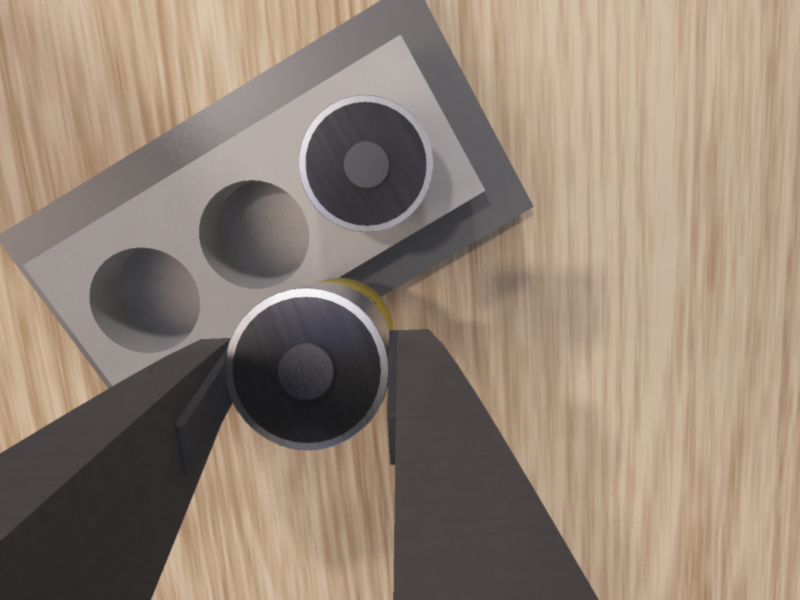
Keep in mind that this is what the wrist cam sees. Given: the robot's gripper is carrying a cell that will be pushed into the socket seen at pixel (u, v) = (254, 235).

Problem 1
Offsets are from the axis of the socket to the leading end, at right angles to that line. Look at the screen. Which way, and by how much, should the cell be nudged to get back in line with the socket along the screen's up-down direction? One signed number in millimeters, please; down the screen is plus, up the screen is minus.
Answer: -28.4 mm
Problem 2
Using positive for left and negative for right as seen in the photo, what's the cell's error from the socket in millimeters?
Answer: -26.3 mm
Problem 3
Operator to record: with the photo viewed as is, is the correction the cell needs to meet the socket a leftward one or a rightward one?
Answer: Leftward
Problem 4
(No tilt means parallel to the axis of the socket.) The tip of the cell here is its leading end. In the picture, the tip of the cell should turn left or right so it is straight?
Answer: left
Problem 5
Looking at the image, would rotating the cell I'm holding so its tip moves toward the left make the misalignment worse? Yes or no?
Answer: No
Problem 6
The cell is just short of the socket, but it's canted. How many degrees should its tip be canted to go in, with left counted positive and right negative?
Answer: +4°
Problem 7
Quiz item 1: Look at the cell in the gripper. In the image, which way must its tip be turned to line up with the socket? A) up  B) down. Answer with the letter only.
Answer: A
